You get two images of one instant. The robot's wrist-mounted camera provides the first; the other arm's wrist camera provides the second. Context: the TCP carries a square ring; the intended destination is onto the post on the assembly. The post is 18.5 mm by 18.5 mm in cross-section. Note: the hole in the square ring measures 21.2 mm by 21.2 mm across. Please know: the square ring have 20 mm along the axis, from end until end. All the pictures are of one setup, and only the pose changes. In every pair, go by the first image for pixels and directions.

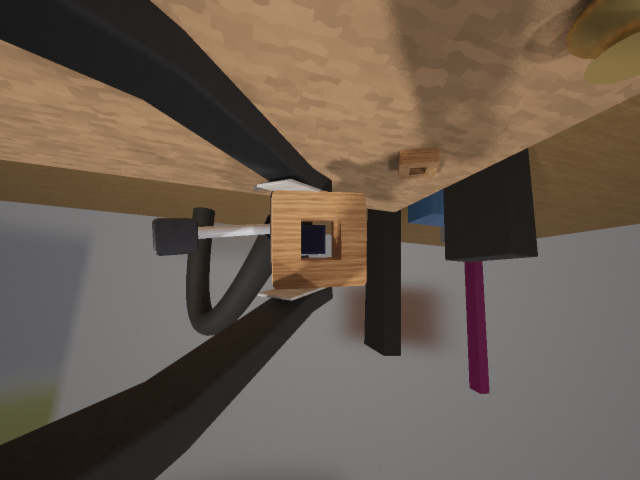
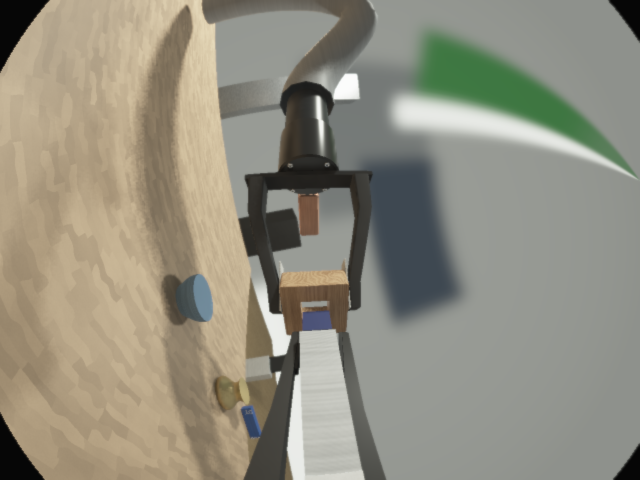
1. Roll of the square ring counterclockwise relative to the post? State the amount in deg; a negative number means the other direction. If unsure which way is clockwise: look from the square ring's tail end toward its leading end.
0
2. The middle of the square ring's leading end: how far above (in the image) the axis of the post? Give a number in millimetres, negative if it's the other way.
0.0
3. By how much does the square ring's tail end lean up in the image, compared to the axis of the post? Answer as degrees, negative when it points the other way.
0
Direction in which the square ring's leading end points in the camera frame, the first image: [-0.22, 0.00, 0.98]
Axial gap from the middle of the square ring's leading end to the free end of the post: 7.3 mm

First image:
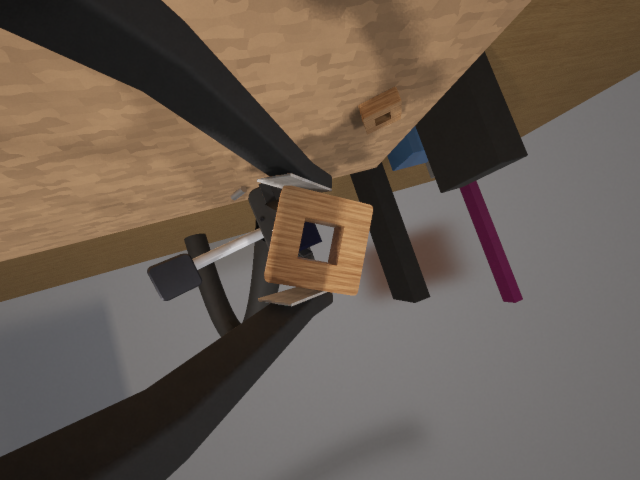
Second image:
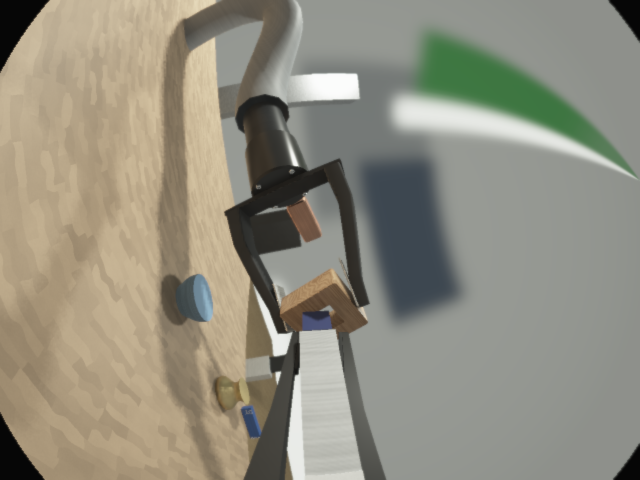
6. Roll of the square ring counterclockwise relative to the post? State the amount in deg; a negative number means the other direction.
-34
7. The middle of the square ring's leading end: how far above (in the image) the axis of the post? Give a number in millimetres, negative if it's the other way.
-5.0
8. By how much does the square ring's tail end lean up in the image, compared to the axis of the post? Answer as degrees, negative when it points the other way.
0
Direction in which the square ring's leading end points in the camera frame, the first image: [-0.22, 0.00, 0.98]
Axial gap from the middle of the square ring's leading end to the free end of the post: 1.8 mm

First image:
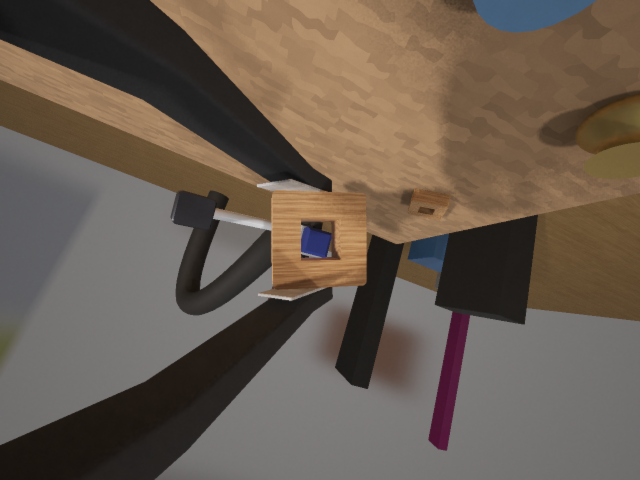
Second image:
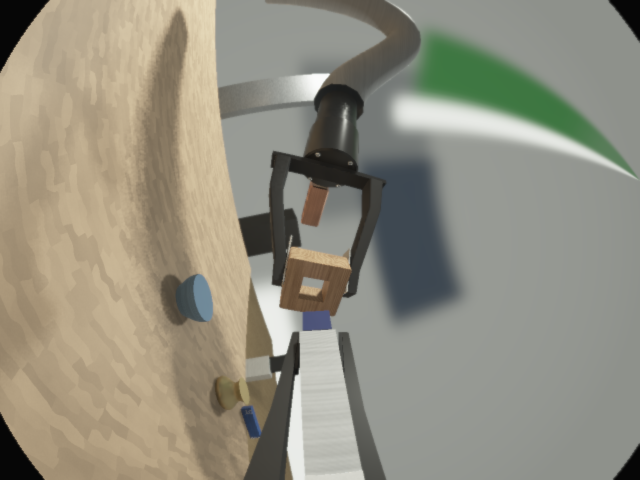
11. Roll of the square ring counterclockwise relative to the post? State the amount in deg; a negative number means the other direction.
15
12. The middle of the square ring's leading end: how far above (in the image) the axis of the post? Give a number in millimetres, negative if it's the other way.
2.0
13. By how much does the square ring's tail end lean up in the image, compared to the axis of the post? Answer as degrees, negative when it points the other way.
0
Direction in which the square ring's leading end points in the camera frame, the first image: [-0.22, 0.00, 0.98]
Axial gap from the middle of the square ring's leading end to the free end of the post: 25.2 mm
